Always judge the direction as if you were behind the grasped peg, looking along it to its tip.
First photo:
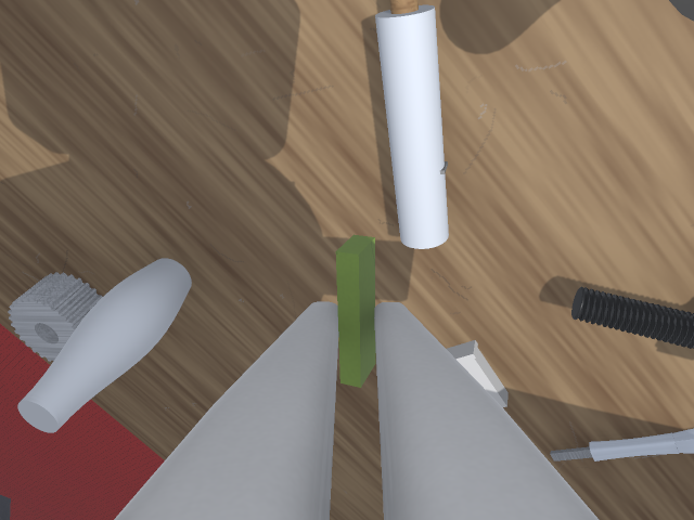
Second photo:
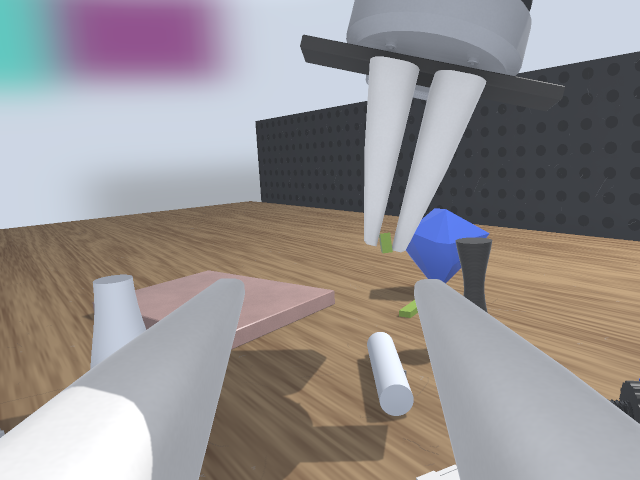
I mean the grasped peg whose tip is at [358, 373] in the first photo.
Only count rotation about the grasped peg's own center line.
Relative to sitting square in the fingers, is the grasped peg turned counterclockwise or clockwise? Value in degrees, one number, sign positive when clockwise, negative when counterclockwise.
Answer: 21.2
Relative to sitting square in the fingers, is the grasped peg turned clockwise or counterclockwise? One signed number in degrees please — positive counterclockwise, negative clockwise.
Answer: -21.2
